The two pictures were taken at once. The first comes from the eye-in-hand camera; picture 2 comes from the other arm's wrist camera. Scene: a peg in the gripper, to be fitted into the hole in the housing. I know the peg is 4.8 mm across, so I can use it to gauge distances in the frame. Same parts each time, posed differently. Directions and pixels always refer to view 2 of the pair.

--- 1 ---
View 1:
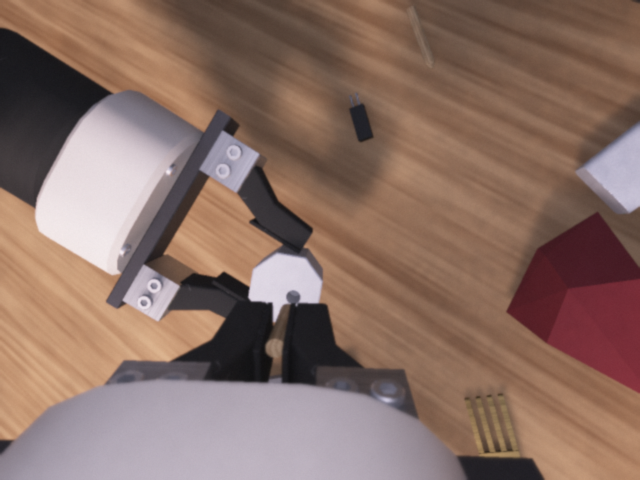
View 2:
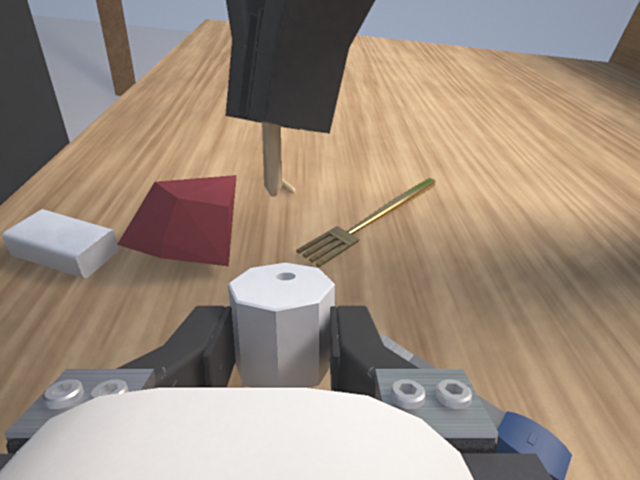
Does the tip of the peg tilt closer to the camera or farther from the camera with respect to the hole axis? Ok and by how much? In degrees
0 deg
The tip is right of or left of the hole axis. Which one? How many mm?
2.6 mm left
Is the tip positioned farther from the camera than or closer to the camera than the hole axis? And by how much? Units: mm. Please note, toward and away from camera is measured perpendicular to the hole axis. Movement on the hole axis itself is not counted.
1.0 mm closer
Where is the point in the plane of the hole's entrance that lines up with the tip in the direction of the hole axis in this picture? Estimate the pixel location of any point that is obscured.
[276, 278]
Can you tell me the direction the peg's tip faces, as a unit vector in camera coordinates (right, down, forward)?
[-0.01, 0.94, 0.34]

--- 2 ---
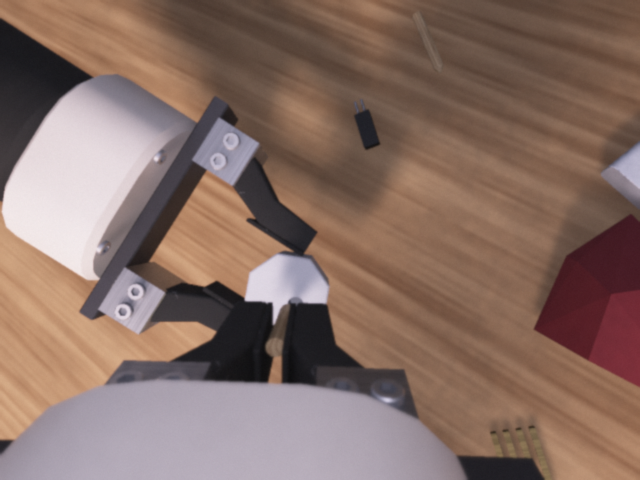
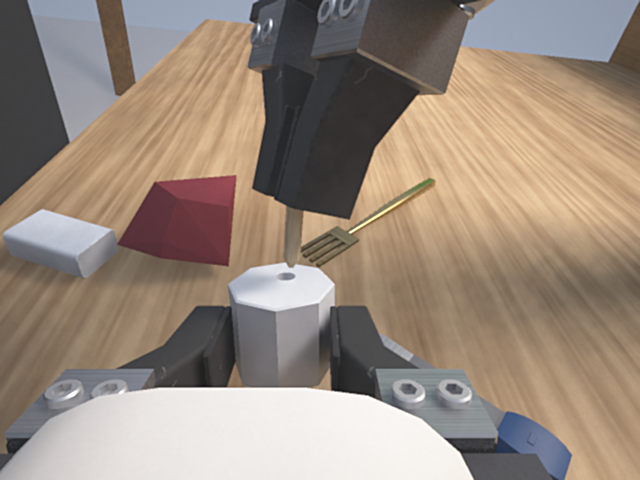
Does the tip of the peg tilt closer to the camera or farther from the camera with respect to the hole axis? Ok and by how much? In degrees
2 deg closer
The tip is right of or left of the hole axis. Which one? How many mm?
1.5 mm right
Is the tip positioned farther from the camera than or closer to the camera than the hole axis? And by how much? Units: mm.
1.7 mm closer
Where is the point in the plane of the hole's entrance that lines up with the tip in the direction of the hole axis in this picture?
[291, 278]
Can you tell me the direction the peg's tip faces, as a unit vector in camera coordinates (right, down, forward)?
[-0.09, 0.95, 0.29]

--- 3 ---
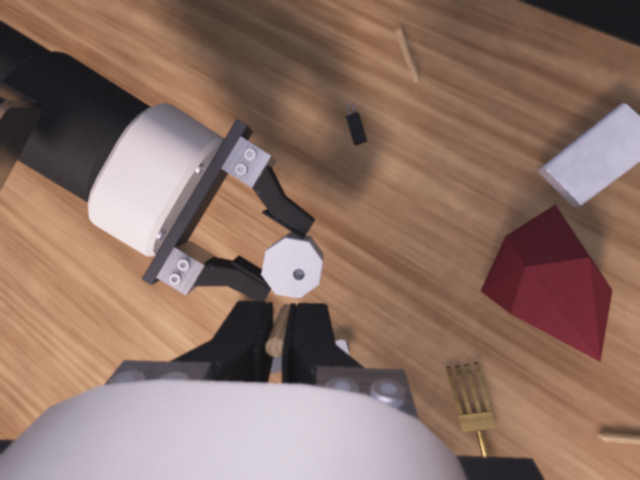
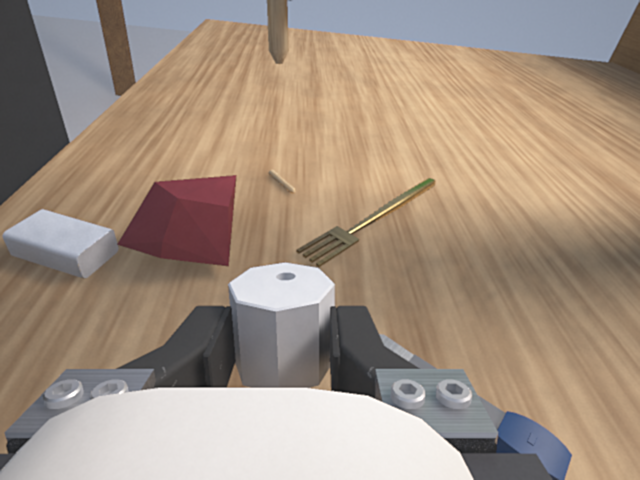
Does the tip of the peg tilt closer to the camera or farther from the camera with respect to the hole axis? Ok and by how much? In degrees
0 deg
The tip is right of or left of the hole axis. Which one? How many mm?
0.0 mm
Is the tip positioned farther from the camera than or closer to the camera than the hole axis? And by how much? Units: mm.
0.0 mm
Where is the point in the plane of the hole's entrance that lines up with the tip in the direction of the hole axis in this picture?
[285, 276]
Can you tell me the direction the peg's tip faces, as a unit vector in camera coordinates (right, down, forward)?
[0.00, 0.94, 0.34]

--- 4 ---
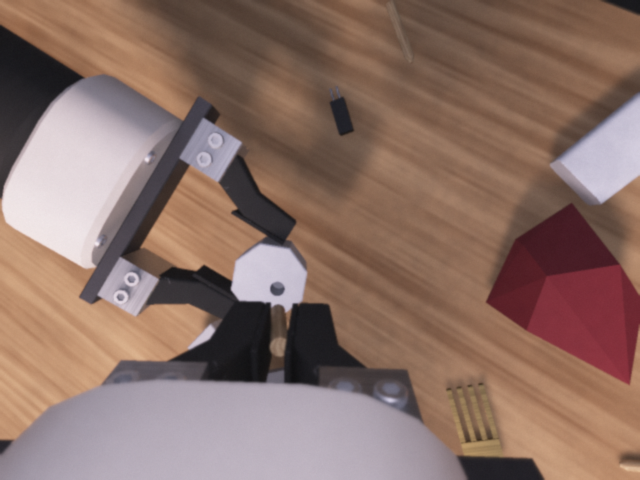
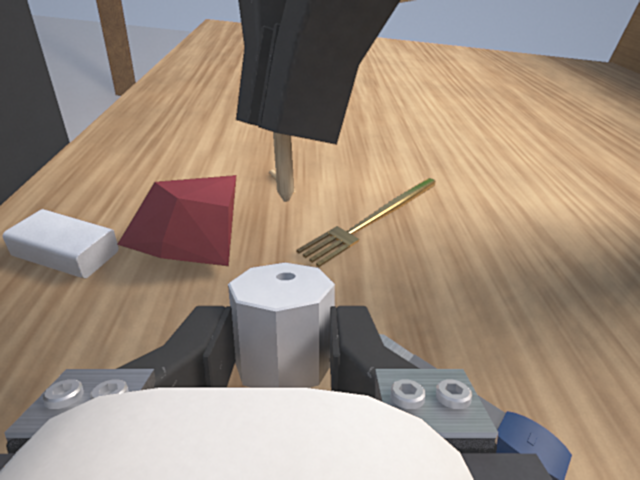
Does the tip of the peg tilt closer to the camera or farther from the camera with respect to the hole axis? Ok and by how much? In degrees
3 deg closer
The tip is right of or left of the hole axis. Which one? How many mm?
0.8 mm right
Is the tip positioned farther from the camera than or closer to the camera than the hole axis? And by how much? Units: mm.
1.9 mm farther
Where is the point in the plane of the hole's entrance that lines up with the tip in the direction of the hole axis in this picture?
[288, 273]
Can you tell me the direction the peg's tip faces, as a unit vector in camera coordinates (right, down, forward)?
[0.04, 0.96, 0.28]

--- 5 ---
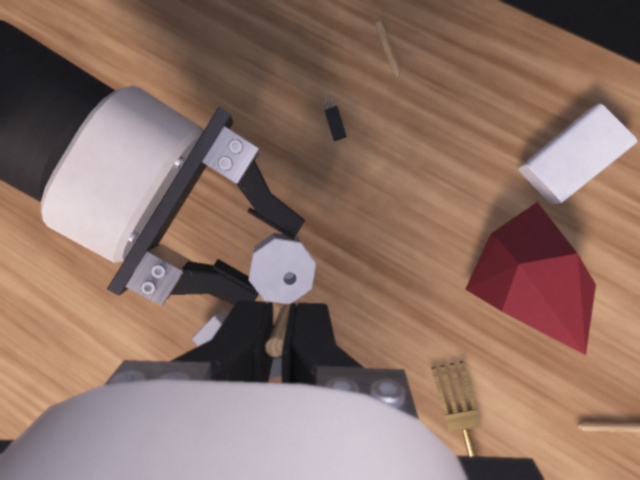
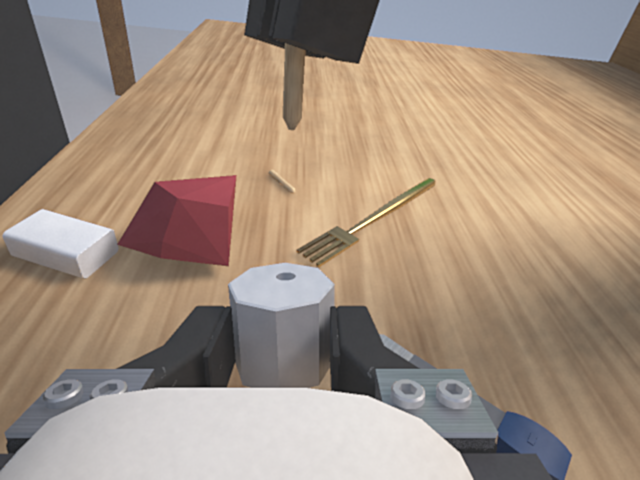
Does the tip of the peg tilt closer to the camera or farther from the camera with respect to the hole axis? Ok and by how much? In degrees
7 deg farther
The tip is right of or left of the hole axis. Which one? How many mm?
2.6 mm right
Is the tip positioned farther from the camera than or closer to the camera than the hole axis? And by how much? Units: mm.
2.0 mm closer
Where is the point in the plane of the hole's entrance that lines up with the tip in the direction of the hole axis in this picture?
[295, 279]
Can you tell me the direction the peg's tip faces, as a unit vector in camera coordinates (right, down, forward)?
[-0.08, 0.89, 0.45]

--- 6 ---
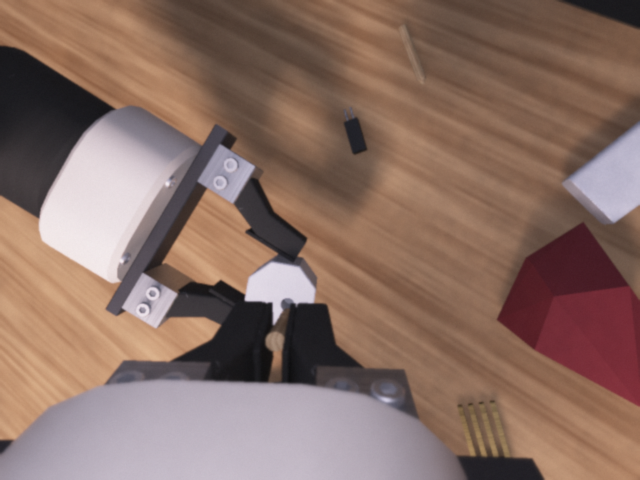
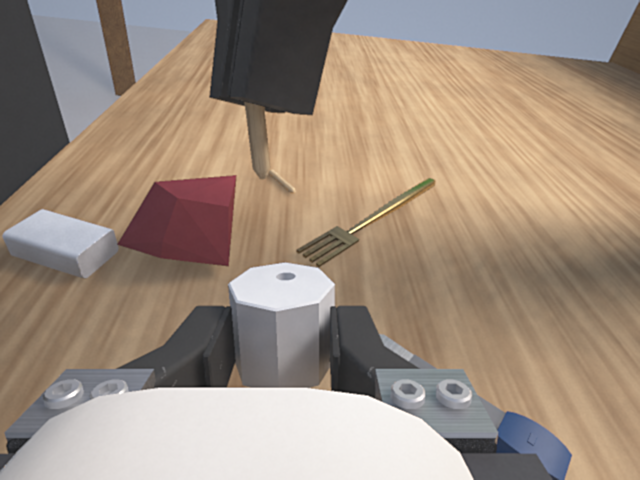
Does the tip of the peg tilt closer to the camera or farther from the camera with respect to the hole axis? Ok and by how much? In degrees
2 deg farther
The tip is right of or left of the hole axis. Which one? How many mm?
5.2 mm left
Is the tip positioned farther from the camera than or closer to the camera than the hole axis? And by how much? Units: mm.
0.9 mm farther
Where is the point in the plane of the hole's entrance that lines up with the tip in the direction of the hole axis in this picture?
[267, 275]
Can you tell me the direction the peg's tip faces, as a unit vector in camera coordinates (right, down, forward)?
[0.06, 0.92, 0.38]
